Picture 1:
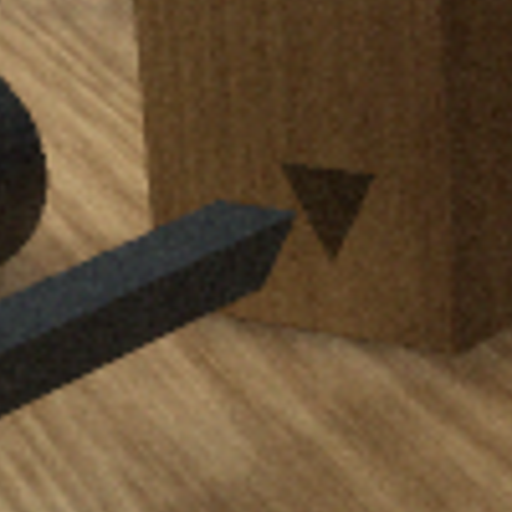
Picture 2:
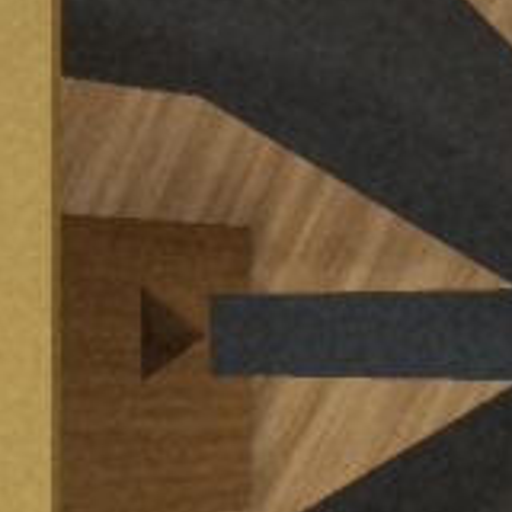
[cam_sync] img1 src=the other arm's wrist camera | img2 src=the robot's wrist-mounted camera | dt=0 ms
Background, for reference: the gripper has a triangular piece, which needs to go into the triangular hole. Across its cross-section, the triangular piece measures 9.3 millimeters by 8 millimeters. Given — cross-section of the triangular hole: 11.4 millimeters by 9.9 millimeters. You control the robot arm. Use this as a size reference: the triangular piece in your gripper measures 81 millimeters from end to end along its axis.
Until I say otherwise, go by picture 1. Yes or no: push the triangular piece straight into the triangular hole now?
Yes. It's lined up and straight, so guide it straight in.
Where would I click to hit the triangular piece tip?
(259, 233)
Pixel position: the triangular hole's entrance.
(328, 200)
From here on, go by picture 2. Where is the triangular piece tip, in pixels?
(228, 334)
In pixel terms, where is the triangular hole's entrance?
(164, 334)
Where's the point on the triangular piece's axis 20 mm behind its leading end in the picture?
(352, 334)
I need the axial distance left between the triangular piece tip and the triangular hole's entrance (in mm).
11
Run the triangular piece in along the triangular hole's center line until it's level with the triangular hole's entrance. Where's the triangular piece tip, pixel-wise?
(164, 334)
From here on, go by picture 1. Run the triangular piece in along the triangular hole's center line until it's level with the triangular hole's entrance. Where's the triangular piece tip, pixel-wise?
(328, 200)
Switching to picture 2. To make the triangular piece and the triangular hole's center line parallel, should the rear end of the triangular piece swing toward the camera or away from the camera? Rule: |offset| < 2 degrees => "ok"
ok
